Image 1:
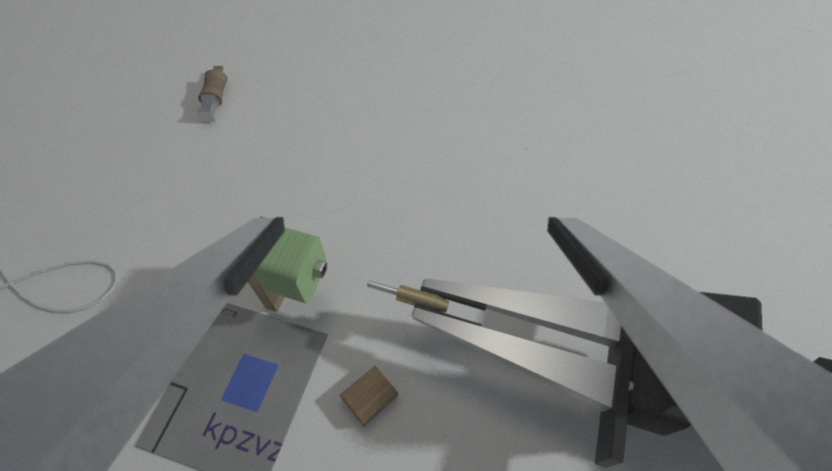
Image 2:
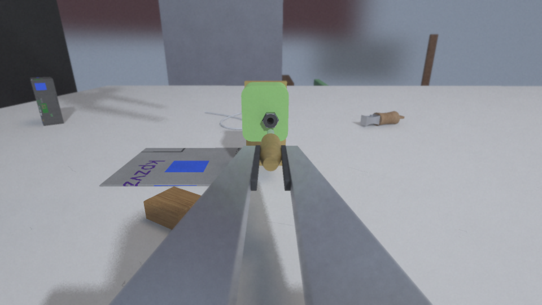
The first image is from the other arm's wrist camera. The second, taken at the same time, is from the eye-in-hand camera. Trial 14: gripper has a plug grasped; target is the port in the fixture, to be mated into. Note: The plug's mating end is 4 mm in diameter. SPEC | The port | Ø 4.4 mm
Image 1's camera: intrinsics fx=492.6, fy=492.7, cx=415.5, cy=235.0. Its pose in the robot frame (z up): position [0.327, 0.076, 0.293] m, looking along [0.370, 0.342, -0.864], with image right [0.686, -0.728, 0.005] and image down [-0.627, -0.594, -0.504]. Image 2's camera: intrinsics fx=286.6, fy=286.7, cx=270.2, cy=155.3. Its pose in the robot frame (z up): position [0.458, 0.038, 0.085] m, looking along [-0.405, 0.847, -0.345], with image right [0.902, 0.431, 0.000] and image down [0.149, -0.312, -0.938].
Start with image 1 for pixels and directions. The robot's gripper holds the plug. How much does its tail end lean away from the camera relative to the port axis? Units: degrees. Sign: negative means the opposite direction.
0
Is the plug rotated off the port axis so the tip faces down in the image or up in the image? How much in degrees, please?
0 degrees
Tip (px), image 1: [367, 283]
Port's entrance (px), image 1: [323, 270]
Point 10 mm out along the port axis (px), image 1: [340, 275]
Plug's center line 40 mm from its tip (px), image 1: [436, 303]
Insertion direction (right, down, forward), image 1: [-0.95, -0.27, 0.15]
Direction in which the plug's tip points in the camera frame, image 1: [-0.95, -0.27, 0.15]
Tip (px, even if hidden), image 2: [270, 132]
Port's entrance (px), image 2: [270, 121]
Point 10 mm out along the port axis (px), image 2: [270, 124]
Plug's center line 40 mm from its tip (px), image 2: [270, 158]
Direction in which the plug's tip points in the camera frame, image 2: [0.00, -0.35, 0.94]
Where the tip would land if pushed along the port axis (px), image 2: [270, 121]
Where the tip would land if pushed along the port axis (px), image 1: [324, 270]
